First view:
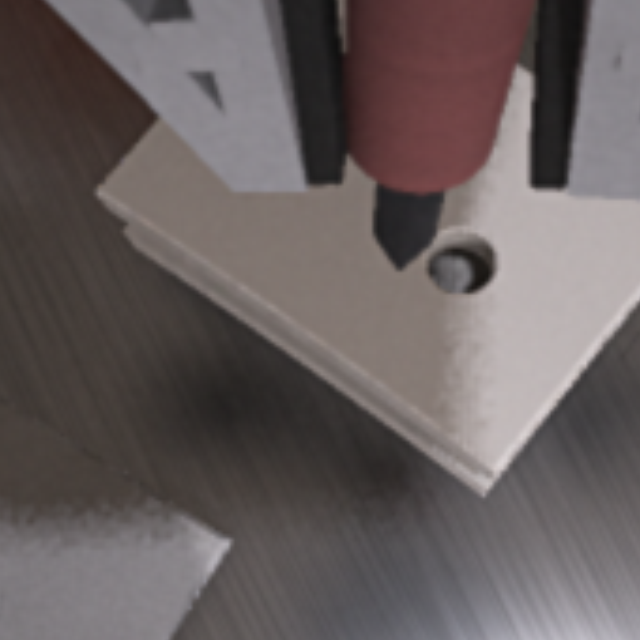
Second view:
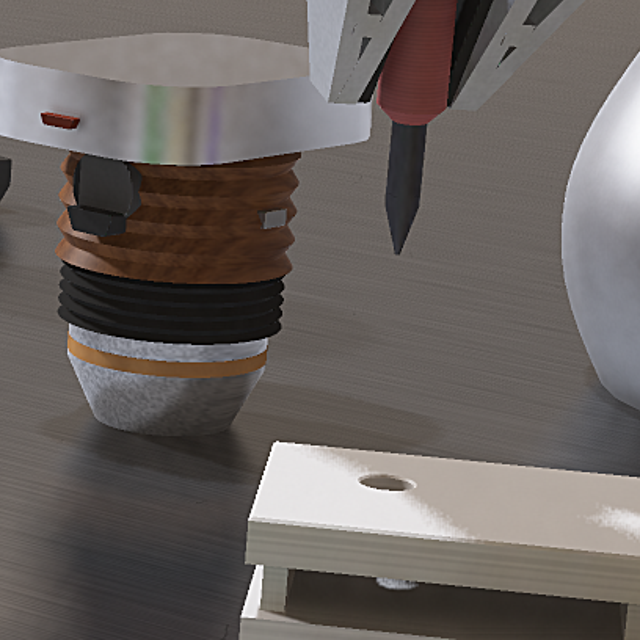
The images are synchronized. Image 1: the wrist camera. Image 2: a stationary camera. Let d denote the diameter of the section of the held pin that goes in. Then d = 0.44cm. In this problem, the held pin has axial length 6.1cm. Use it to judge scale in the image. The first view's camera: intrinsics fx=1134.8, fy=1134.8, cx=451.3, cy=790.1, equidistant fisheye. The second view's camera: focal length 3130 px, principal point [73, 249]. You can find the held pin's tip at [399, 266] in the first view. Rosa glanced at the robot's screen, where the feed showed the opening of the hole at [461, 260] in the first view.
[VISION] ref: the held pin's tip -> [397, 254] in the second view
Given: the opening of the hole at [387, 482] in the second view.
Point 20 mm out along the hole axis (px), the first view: [472, 183]
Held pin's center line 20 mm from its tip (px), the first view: [419, 127]
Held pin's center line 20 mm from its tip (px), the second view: [411, 103]
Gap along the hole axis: 27.0 mm
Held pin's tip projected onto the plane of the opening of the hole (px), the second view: [379, 458]
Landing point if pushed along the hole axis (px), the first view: [401, 356]
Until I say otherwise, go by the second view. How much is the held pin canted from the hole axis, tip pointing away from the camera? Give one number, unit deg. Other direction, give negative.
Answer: 7
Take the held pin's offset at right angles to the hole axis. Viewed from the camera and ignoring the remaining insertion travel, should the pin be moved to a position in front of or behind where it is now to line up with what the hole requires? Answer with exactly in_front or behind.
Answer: in_front
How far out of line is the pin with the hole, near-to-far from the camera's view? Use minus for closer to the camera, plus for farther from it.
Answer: +11.4 mm
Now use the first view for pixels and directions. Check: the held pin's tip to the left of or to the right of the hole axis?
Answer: Left
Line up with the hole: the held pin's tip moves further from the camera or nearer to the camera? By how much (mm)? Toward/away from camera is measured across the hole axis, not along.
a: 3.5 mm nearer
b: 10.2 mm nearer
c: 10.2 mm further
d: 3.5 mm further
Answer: c
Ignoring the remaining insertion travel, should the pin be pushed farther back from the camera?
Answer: Yes.
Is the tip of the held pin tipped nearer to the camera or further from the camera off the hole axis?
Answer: Nearer
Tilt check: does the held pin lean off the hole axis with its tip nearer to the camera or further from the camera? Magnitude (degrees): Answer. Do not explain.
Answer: Nearer, 6°
